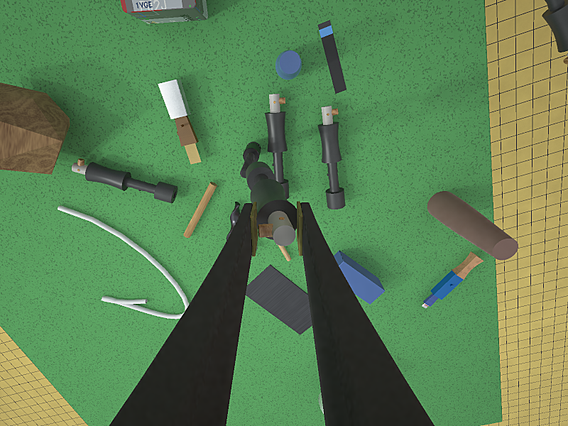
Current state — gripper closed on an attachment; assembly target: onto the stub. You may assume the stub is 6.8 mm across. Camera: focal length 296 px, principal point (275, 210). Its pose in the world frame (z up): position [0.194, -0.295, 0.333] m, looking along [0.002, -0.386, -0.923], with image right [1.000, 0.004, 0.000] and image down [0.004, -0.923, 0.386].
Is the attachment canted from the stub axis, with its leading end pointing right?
no
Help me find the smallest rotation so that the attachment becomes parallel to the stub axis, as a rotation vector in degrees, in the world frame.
[1, -9, 0]
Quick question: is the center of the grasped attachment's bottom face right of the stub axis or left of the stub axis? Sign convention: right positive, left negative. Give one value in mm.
9.2
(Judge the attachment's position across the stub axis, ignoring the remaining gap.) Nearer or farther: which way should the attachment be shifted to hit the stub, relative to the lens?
Farther
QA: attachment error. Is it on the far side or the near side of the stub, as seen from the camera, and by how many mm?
Near side, 2.8 mm
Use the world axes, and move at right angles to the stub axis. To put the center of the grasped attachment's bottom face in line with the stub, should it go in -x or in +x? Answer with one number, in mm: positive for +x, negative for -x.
-9.6
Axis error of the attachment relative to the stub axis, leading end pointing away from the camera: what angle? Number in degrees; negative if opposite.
4
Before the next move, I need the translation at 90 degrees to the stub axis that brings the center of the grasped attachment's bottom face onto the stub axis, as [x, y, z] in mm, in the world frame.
[-9.6, -0.1, 0.0]
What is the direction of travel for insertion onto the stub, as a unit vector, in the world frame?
[0.00, 0.00, -1.00]
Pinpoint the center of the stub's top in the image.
(244, 173)
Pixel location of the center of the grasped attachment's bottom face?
(258, 174)
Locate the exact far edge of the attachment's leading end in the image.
(255, 186)
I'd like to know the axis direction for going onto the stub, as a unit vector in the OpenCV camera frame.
[0.00, -0.39, 0.92]
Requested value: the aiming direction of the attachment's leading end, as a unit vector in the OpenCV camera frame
[-0.16, -0.36, 0.92]
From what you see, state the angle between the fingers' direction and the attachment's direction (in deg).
10°
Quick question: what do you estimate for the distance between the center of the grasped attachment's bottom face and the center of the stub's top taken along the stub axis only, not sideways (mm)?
1.5 mm
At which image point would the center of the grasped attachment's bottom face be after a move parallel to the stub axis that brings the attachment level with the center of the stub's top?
(258, 173)
